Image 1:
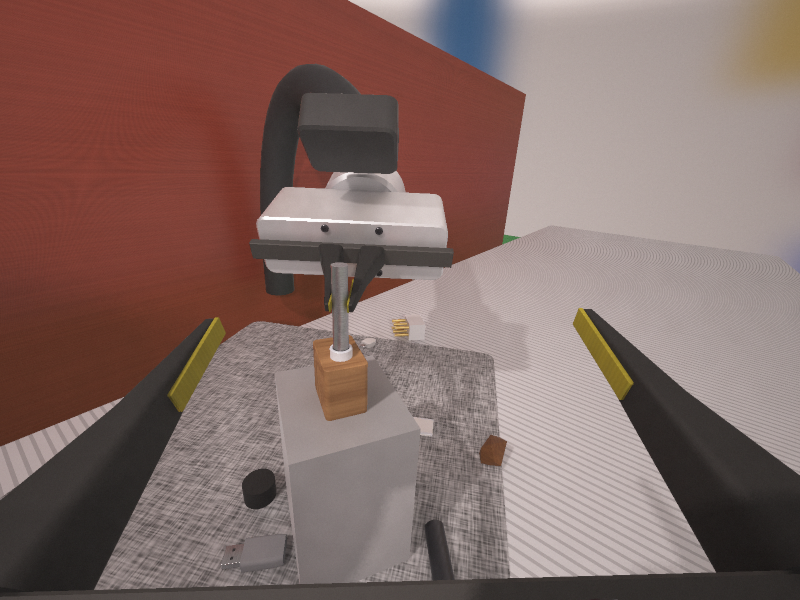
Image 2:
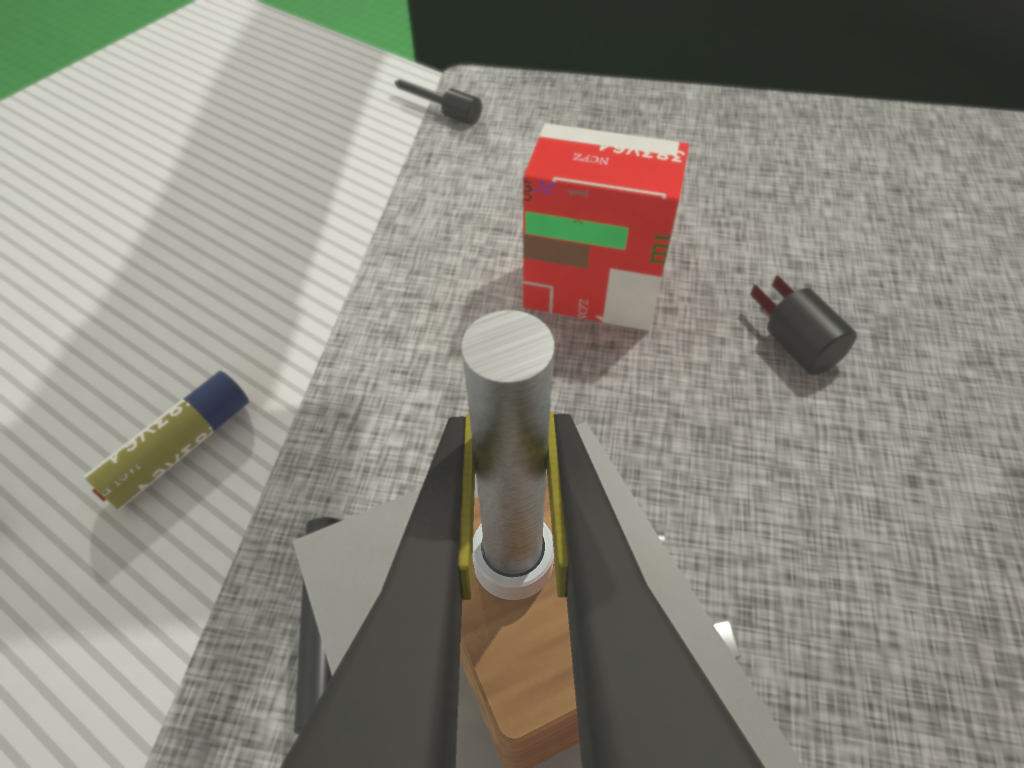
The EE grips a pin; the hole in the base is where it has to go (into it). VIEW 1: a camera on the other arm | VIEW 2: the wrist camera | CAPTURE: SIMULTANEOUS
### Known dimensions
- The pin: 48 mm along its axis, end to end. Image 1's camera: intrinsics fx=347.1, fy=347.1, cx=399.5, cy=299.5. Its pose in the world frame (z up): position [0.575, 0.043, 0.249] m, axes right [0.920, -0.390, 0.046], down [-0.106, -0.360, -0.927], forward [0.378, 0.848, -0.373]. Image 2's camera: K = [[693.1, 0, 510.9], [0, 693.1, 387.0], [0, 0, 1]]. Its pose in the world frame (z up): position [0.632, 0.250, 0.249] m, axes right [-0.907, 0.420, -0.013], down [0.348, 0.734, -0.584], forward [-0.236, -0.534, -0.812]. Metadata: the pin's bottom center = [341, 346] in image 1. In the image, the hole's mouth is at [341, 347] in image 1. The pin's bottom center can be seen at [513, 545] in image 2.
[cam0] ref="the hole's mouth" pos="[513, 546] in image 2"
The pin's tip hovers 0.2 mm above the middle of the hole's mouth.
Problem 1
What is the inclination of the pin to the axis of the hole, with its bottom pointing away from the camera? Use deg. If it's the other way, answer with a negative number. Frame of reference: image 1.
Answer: 0
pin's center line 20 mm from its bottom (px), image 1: [340, 314]
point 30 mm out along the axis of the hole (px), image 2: [510, 442]
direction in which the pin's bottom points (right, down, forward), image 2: [0.01, 0.58, 0.81]
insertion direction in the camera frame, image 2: [0.01, 0.58, 0.81]
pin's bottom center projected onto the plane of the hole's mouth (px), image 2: [513, 546]
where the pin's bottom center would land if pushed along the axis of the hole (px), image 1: [341, 347]
